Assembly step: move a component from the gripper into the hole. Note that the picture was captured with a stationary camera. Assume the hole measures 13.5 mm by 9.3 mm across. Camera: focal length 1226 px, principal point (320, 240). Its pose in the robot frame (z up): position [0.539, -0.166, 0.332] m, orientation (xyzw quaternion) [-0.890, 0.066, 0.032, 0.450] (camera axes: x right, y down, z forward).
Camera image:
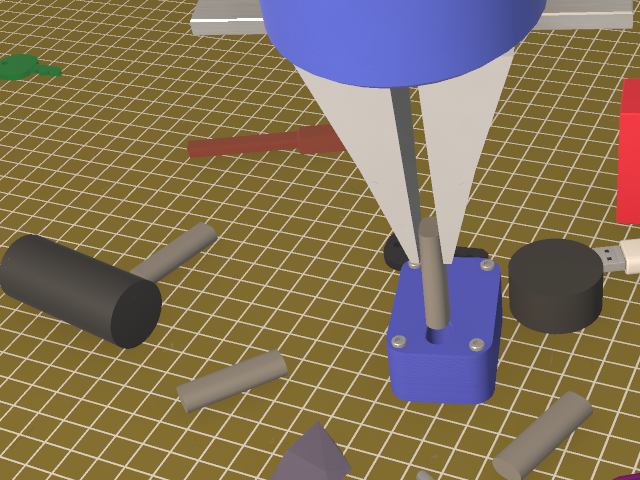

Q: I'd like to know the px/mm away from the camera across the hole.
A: 1.8
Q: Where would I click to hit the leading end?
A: (438, 318)
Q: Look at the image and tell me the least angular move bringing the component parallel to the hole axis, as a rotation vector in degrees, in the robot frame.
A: [0, 0, 0]
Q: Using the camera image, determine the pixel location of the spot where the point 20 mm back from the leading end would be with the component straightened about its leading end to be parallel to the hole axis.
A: (434, 276)
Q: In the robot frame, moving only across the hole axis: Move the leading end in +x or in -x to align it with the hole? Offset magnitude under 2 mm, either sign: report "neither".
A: neither
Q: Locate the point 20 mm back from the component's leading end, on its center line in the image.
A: (434, 276)
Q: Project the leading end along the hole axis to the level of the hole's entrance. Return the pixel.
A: (439, 332)
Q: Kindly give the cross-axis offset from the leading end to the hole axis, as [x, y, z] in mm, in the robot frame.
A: [0.0, 0.2, 0.0]
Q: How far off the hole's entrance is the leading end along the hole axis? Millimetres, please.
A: 7.0 mm
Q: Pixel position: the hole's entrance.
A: (439, 331)
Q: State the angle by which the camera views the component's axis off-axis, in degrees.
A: 49.4
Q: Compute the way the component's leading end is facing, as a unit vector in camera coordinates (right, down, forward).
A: [0.12, 0.80, 0.59]
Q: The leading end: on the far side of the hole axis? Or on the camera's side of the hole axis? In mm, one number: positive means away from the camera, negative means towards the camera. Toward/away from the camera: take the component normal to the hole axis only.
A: -0.2
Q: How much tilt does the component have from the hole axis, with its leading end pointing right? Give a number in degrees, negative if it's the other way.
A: 0.0
